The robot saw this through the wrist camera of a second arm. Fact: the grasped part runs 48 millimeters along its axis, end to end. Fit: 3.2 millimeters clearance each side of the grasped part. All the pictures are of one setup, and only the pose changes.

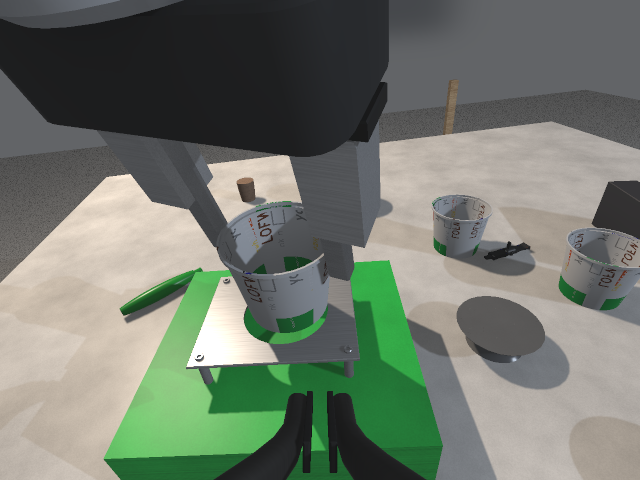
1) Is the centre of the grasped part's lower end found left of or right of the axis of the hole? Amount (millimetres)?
Right, 3 mm
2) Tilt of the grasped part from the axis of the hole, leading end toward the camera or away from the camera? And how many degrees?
Away, 6°
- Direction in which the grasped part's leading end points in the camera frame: [0.07, 0.78, 0.63]

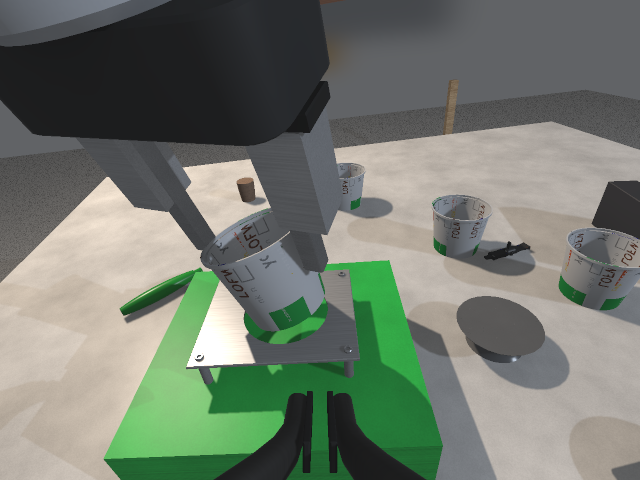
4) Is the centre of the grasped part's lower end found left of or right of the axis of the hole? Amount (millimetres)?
Right, 3 mm
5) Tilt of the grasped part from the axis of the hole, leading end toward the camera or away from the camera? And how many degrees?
Toward, 8°
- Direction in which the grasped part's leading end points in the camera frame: [0.36, 0.83, 0.43]

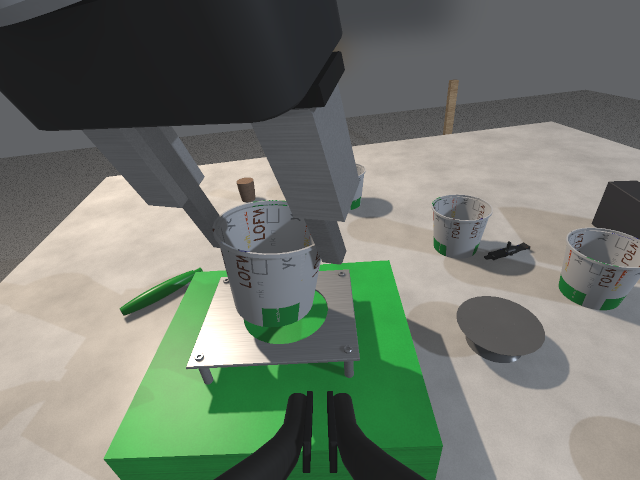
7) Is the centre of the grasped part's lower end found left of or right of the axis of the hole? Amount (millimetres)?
Left, 5 mm
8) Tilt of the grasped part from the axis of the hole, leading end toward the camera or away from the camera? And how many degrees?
Toward, 1°
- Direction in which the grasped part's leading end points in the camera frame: [-0.05, 0.86, 0.50]

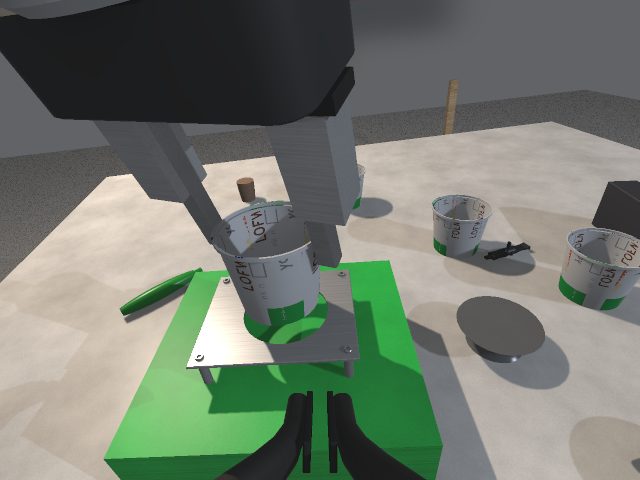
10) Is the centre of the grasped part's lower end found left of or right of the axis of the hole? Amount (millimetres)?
Left, 1 mm
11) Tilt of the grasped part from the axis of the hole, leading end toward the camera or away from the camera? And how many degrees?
0°
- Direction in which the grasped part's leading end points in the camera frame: [0.08, 0.84, 0.54]

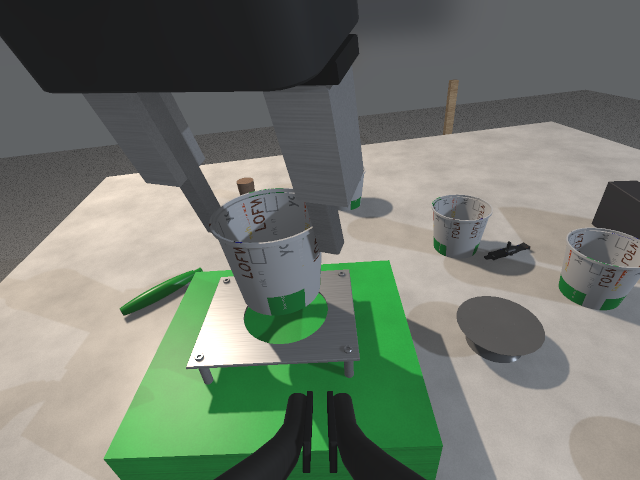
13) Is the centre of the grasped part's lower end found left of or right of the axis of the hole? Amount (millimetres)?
0 mm
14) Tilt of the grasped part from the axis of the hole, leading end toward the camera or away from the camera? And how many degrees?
0°
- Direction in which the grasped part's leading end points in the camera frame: [0.08, 0.84, 0.54]

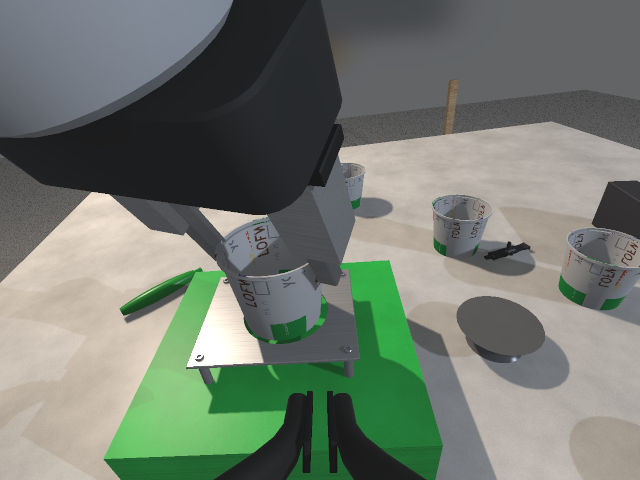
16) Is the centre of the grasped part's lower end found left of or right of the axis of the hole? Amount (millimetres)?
Left, 1 mm
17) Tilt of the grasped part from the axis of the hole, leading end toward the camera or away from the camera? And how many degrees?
0°
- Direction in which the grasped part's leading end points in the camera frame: [0.08, 0.84, 0.54]

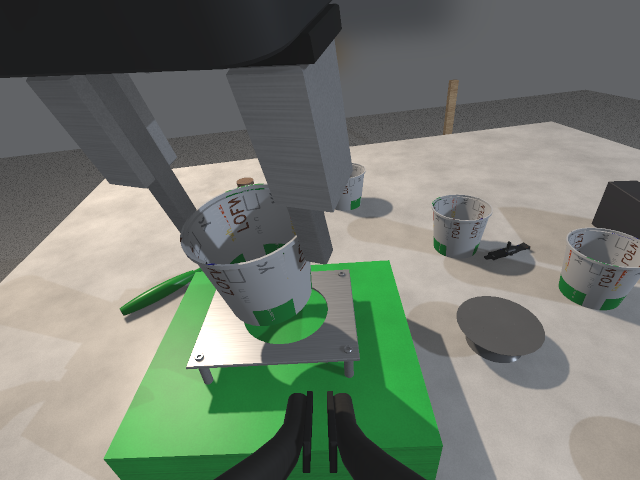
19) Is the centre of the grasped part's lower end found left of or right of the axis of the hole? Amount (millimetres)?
Left, 6 mm
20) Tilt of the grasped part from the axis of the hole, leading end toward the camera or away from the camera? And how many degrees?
Away, 7°
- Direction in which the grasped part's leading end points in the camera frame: [0.14, 0.75, 0.65]

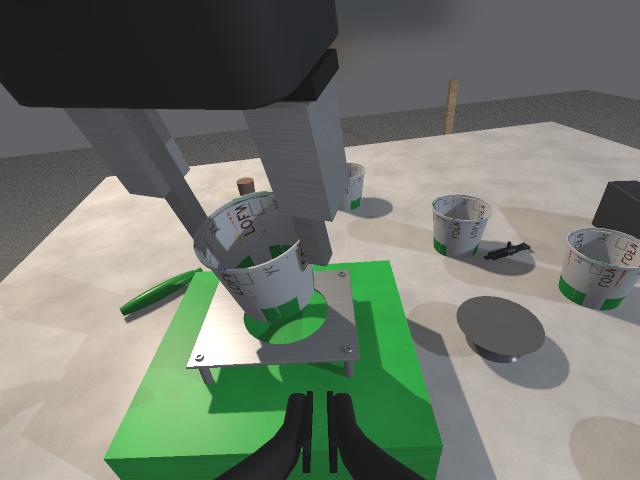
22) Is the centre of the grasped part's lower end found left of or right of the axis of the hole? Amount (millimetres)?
Left, 3 mm
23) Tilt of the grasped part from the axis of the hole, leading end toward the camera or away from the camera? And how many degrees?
Away, 9°
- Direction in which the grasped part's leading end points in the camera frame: [0.17, 0.72, 0.67]
